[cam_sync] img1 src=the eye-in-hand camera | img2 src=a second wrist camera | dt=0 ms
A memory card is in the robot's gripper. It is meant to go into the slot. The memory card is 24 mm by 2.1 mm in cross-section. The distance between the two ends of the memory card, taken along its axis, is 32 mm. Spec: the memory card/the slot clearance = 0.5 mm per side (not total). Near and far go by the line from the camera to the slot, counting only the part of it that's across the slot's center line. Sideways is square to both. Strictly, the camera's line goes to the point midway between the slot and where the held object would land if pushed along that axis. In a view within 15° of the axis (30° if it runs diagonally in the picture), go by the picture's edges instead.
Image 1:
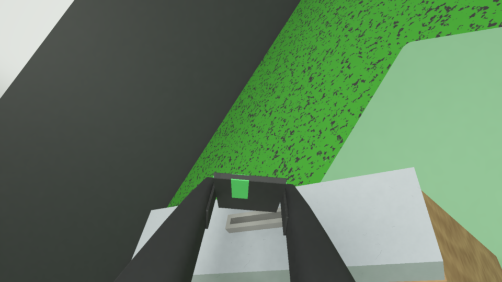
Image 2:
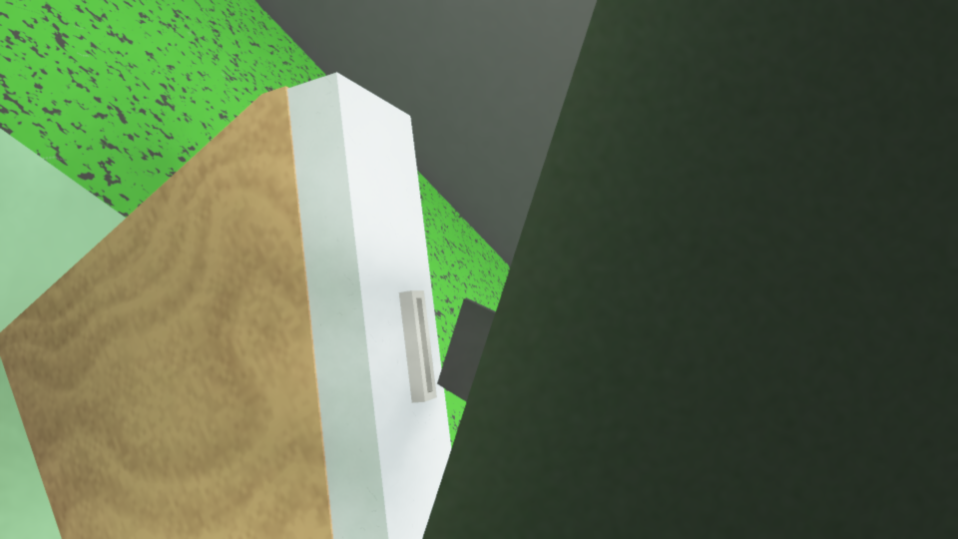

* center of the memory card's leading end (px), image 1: [247, 207]
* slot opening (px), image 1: [255, 217]
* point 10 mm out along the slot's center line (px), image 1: [245, 205]
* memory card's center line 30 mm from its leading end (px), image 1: [249, 180]
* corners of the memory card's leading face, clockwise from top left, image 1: [219, 202], [276, 207], [276, 212], [218, 207]
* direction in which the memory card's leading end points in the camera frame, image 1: [-0.03, 0.49, 0.87]
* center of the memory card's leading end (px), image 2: [452, 341]
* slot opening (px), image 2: [424, 344]
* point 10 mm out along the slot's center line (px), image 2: [458, 340]
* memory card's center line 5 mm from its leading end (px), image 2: [466, 348]
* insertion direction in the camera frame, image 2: [-0.92, 0.16, 0.36]
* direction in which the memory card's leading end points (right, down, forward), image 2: [-0.75, -0.33, 0.57]
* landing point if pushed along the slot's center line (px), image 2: [424, 344]
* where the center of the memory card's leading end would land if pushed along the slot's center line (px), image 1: [255, 217]

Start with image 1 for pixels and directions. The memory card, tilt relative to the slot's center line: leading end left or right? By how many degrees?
left, 12.0°

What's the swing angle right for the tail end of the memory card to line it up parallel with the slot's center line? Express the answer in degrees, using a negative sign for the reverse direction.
-12.0

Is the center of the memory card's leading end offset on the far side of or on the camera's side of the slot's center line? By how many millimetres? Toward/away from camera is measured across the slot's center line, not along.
far side, 0.1 mm

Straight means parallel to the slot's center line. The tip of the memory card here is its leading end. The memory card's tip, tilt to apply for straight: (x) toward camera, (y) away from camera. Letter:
x

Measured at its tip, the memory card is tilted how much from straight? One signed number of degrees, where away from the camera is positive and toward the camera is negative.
+29.9°

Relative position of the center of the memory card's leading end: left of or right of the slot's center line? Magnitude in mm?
right, 0.1 mm
